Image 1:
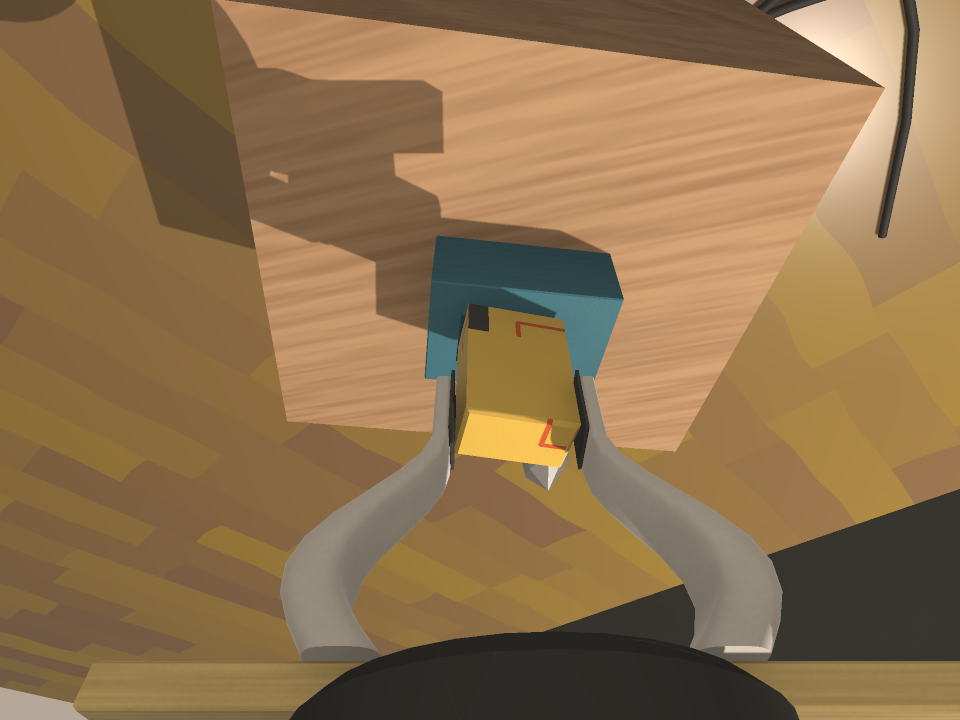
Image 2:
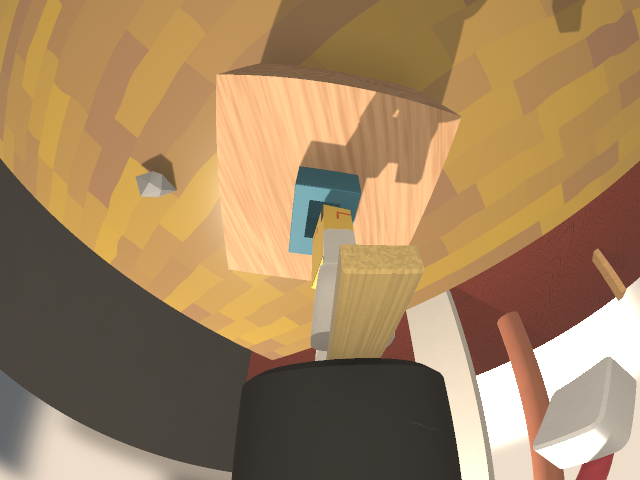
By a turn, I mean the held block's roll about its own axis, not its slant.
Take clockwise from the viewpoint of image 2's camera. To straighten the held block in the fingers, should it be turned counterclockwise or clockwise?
Counterclockwise

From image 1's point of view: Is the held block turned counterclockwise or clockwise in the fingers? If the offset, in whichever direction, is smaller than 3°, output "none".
Clockwise
